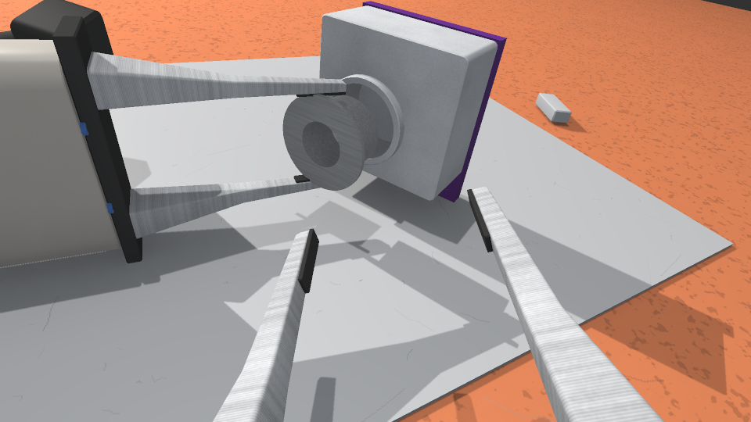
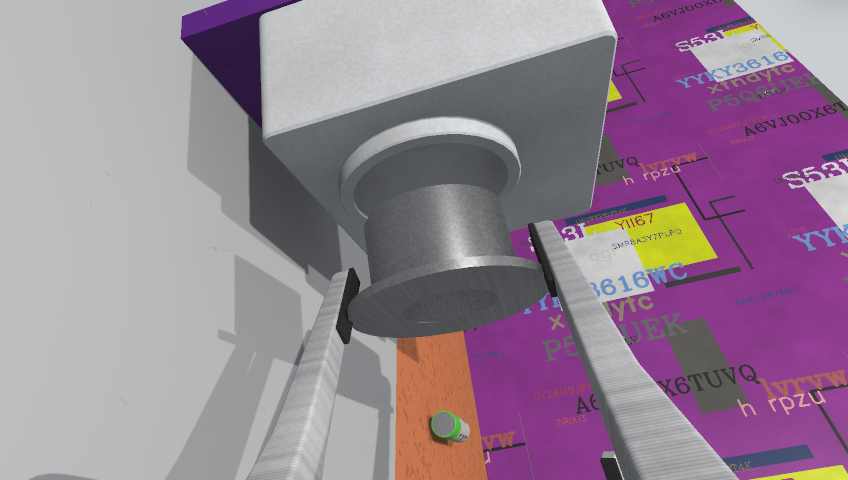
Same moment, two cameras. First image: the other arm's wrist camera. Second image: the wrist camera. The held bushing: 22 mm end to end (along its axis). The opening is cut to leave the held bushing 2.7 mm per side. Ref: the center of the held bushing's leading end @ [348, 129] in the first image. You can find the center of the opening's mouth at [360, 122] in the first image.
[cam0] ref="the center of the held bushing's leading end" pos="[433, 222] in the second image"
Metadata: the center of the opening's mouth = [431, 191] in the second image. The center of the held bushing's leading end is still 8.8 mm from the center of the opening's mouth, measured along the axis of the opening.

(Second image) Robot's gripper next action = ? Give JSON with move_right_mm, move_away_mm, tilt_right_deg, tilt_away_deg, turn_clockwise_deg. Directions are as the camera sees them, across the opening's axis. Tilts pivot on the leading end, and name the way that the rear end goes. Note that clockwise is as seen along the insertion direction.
{"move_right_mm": 0.9, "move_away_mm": 0.4, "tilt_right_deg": 0, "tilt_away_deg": 0, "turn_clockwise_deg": 0}

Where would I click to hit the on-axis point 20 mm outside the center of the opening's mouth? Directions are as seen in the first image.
[335, 136]

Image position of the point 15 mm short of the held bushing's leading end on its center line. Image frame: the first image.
[329, 140]

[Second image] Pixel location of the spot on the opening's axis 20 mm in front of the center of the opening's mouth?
[445, 264]

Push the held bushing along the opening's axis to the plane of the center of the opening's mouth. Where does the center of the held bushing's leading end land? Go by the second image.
[427, 191]

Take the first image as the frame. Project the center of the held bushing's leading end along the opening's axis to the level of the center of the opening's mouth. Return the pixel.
[359, 124]
